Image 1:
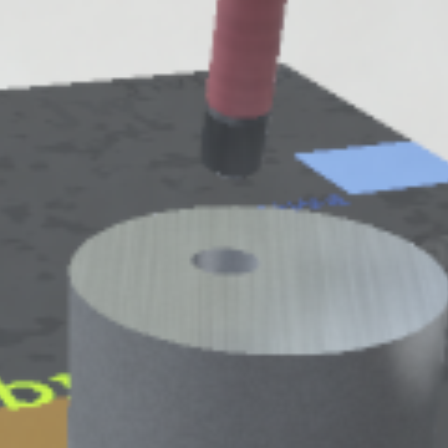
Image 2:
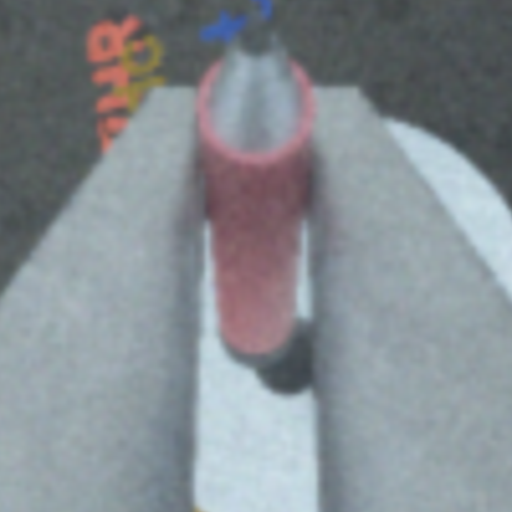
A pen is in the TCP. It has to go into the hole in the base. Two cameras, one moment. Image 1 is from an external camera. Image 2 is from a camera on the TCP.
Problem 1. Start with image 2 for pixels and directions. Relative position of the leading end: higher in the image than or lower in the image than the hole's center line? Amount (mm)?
Higher, 0.1 mm

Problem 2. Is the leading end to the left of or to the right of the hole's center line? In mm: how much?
Left, 0.1 mm

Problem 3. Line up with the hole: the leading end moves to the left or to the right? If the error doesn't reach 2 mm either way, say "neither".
neither

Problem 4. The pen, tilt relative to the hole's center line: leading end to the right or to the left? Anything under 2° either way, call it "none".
Left

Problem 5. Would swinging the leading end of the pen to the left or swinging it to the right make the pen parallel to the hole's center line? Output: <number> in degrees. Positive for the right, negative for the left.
16
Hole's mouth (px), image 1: (225, 261)
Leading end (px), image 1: (230, 165)
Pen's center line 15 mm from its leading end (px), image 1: (245, 50)
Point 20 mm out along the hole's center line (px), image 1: (234, 93)
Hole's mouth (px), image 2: (288, 354)
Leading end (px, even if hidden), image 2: (255, 331)
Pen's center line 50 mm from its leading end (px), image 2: (255, 195)
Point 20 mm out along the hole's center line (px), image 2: (232, 313)
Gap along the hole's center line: 11.7 mm
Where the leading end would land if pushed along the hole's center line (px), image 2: (287, 354)
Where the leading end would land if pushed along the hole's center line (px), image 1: (225, 260)
